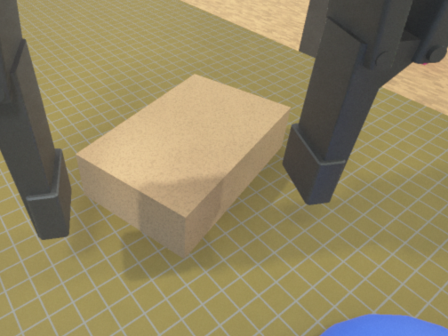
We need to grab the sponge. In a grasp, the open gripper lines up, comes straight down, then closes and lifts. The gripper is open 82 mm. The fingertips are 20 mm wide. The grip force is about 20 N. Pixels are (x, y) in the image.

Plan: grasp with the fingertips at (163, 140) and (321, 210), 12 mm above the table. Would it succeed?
No
